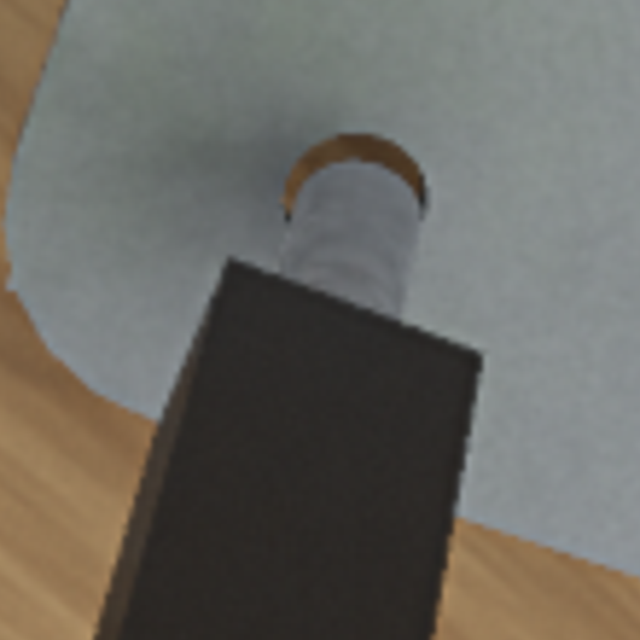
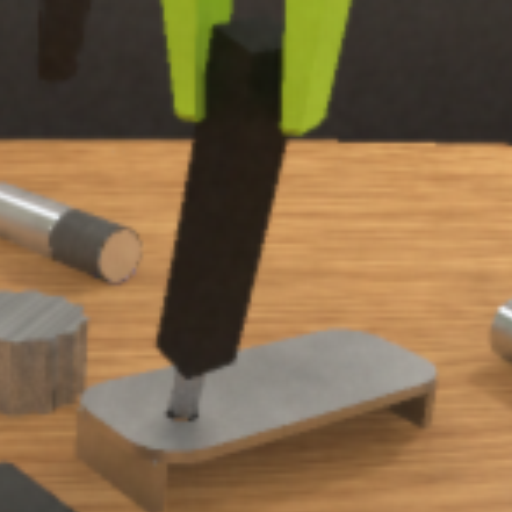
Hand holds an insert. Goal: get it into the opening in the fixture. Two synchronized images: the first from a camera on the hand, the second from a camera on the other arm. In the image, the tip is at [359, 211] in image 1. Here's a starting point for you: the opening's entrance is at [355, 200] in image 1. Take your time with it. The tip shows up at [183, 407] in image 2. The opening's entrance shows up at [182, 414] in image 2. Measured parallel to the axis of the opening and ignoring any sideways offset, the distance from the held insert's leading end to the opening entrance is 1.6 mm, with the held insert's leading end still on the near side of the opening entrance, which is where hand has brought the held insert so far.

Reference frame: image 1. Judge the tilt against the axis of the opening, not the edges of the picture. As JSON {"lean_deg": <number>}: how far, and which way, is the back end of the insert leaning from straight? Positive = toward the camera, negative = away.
{"lean_deg": -12}
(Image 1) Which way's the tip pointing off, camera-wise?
Toward the camera.
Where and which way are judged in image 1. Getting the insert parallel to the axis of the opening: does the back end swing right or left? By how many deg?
right, 15°
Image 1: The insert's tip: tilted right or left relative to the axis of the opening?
right
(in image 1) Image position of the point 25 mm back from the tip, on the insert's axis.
[280, 539]
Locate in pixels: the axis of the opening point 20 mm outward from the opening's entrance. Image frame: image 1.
[393, 354]
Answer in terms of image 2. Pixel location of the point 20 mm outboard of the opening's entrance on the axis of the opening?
[189, 325]
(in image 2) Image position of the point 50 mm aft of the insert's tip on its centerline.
[226, 209]
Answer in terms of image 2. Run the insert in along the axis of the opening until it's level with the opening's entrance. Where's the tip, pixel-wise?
[182, 414]
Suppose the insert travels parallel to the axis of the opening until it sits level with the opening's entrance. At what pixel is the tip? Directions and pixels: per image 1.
[356, 200]
